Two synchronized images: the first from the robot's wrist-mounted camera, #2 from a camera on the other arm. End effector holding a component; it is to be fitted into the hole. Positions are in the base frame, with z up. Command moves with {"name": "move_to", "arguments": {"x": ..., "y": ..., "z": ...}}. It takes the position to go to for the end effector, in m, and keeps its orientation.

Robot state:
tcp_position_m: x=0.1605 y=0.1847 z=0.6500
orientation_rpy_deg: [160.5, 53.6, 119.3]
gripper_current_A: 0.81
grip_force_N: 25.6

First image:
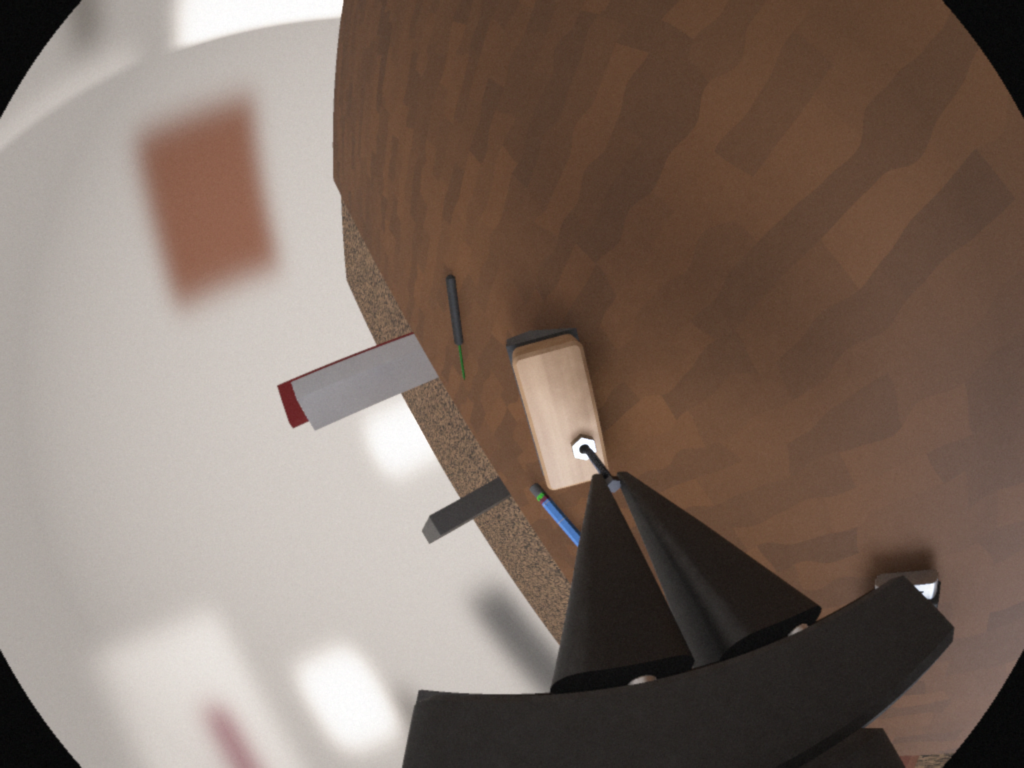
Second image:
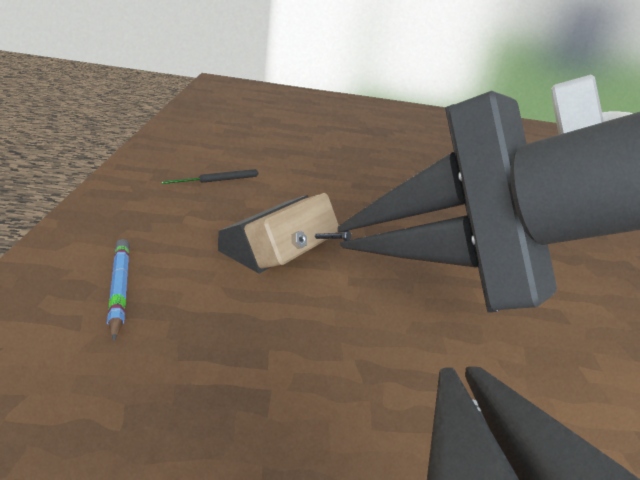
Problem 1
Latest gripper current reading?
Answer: 0.81 A
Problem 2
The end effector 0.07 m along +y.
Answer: {"name": "move_to", "arguments": {"x": 0.1605, "y": 0.2547, "z": 0.6500}}
